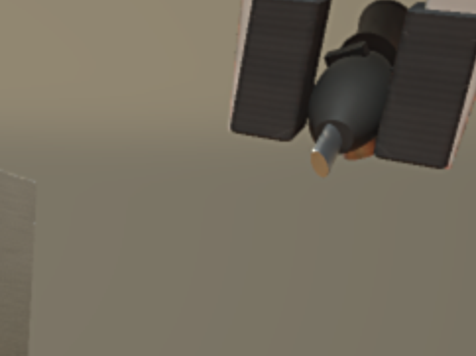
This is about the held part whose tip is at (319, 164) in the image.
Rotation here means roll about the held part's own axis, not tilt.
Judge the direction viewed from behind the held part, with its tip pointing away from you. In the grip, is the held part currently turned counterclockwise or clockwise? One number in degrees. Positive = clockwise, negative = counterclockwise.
27
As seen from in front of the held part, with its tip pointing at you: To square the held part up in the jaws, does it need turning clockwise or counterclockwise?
clockwise
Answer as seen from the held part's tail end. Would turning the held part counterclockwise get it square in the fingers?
yes
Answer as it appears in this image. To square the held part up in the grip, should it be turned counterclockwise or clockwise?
clockwise
